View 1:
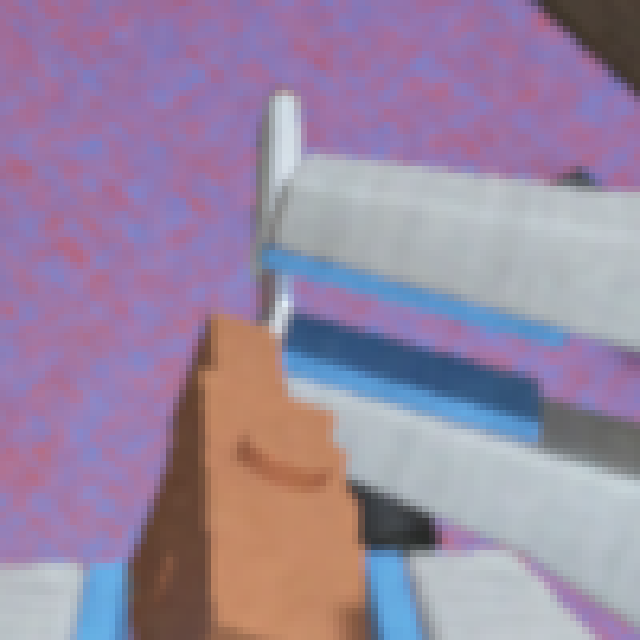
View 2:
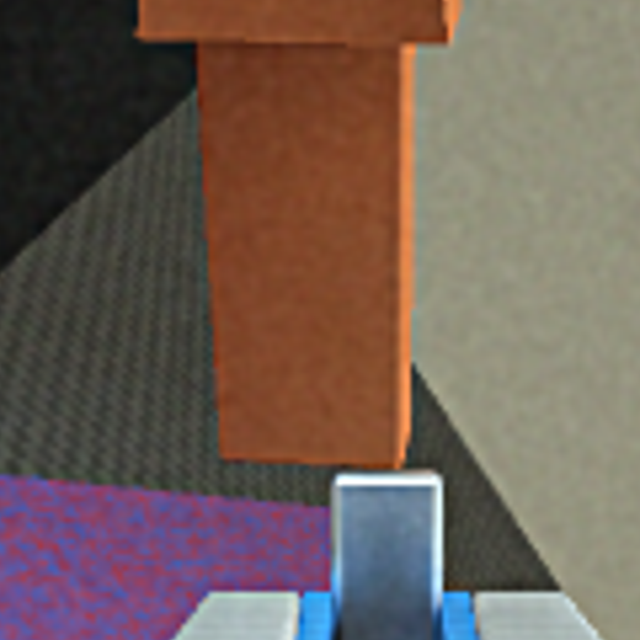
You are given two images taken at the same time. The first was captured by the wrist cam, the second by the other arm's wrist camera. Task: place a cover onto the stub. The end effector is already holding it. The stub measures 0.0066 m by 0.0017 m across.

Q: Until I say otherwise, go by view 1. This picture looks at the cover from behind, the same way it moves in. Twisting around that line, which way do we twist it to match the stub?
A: Counterclockwise.
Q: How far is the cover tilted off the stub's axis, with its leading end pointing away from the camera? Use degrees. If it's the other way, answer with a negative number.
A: -1
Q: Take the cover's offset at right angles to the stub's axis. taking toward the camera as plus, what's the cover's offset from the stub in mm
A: -4 mm
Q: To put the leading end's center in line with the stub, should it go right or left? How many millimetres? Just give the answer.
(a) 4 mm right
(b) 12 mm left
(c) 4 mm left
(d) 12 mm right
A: a
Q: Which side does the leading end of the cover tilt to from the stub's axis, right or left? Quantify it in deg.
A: left, 3 degrees
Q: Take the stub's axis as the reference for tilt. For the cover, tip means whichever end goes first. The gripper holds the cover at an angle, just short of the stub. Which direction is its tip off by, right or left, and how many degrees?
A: Left, 3 degrees
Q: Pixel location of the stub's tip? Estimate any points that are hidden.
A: [273, 339]
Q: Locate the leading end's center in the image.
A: [222, 378]
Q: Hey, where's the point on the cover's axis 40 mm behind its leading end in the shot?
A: [238, 584]
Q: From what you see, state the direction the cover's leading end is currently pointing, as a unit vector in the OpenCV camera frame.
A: [-0.02, -0.37, 0.93]
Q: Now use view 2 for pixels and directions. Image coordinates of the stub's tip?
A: [386, 473]
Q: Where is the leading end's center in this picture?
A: [317, 445]
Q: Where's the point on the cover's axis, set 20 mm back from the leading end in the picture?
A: [308, 108]
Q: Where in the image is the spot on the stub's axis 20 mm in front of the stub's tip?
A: [386, 122]
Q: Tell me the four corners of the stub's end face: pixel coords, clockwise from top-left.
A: [337, 470], [435, 470], [436, 476], [337, 476]
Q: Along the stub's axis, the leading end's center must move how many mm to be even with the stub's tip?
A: 0 mm
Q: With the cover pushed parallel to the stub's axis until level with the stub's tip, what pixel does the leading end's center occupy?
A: [317, 450]
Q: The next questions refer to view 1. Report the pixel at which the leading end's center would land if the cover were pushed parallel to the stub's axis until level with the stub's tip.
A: [222, 377]
